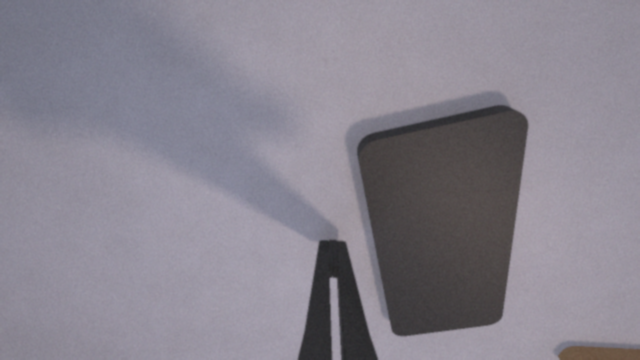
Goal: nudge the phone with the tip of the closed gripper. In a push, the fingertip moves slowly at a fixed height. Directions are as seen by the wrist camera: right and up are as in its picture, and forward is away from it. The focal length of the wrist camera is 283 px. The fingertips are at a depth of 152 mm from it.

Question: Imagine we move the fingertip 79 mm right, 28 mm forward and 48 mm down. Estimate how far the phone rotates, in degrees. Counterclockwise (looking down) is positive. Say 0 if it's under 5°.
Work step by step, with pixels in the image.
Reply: The push goes from (332, 245) to (454, 310).
In the image, it goes mostly right.
The center of mass is at (440, 247).
The push's line passes below the center of mass.
Pushing right, below the center of mass, turns it counterclockwise.
Answer: 28
